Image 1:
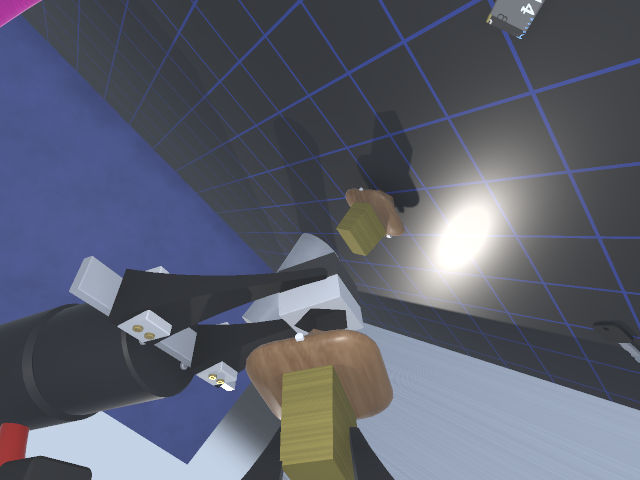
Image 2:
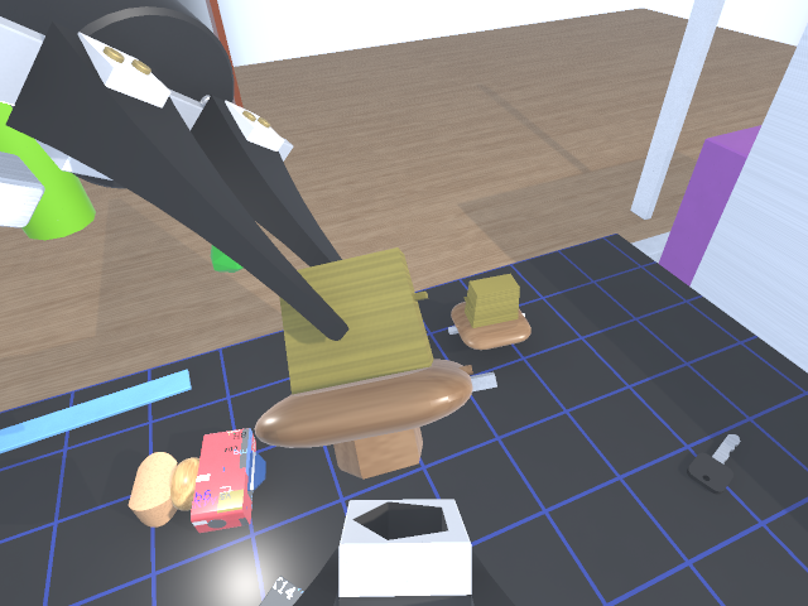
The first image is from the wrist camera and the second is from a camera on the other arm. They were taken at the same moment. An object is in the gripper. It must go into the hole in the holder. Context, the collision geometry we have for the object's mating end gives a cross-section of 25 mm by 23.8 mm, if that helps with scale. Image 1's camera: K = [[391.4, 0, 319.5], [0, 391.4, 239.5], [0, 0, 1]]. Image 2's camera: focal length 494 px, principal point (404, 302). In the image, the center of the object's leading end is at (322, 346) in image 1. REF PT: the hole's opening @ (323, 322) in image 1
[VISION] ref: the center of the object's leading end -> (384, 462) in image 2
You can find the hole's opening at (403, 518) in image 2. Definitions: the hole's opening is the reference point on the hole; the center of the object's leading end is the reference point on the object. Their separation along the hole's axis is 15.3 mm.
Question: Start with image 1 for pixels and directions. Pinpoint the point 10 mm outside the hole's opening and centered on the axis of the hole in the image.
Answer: (324, 341)
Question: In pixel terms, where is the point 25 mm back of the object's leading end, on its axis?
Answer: (321, 398)
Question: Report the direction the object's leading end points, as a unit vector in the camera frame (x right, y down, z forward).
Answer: [0.01, -0.59, 0.81]
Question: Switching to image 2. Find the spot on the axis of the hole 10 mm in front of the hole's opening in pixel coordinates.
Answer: (403, 481)
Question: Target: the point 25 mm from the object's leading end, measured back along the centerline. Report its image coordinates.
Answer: (366, 372)
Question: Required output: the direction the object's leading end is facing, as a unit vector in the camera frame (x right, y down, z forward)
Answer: [0.21, 0.98, -0.03]
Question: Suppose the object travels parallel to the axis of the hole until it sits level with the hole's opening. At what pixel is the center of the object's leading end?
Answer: (384, 518)
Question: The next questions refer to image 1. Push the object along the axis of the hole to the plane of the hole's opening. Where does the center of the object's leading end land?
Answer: (319, 317)
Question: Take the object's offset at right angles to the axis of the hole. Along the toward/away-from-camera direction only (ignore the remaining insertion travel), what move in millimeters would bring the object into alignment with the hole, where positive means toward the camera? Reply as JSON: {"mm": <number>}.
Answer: {"mm": -5.0}
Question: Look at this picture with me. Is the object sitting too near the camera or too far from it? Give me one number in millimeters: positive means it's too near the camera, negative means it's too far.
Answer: +5.0 mm
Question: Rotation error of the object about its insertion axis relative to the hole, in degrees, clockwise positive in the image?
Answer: +7
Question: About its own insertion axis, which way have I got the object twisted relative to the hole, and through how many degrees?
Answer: Clockwise, through 7 degrees.
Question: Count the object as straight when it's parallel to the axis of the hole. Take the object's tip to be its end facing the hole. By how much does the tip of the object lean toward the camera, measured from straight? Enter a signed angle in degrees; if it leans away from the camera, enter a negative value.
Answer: -11°
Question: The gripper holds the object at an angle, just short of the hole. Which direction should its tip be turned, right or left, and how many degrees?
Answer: Left, 4 degrees
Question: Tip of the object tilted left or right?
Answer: Right
